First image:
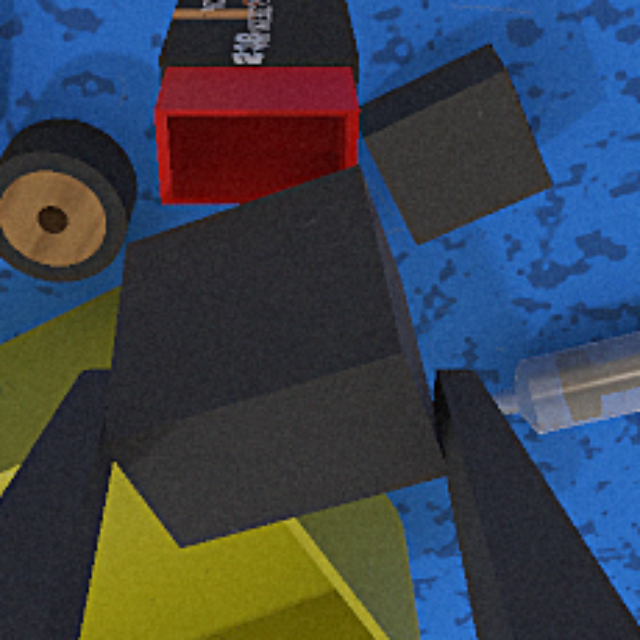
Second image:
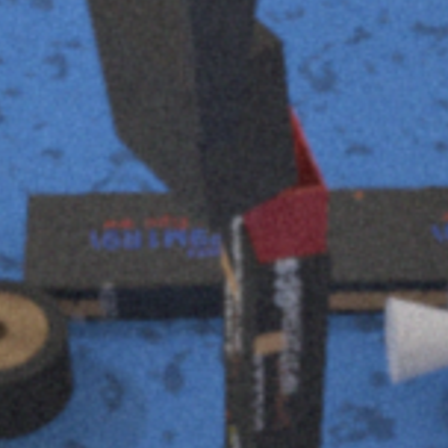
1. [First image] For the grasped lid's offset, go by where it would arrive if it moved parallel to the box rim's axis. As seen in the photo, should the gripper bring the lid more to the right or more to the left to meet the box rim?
It should bring it more to the left.
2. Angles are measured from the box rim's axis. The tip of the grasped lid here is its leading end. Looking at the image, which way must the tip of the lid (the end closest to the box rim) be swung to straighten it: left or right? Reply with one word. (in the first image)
right
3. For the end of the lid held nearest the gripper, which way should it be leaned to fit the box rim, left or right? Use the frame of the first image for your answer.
left
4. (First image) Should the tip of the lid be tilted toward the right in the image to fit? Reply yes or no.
yes
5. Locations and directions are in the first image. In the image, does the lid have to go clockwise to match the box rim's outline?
Yes.
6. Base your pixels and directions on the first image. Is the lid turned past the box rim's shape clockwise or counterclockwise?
counterclockwise
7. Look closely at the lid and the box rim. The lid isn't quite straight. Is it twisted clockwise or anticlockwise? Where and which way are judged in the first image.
anticlockwise
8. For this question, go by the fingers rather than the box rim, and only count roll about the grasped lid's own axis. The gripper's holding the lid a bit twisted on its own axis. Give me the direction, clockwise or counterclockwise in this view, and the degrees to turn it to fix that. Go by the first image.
Clockwise, 20.4°
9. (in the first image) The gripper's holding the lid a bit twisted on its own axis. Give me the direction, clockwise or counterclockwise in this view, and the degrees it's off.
Counterclockwise, 20.4°
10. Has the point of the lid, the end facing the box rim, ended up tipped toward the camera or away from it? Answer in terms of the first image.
Toward the camera
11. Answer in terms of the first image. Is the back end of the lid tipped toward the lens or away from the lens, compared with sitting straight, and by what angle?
Away from the lens, 6.5°
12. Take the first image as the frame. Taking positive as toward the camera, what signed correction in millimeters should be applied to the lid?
+11.5 mm
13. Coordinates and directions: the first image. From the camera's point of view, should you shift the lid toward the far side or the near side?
The near side
